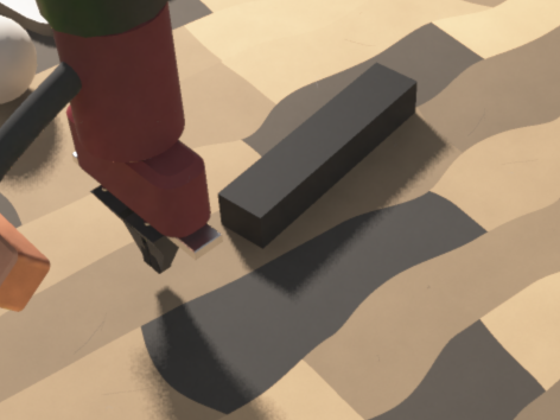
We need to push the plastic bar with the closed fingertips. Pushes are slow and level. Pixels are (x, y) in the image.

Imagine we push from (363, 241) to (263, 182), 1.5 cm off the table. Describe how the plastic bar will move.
It slides, and turns clockwise by about 25° (seen from above).
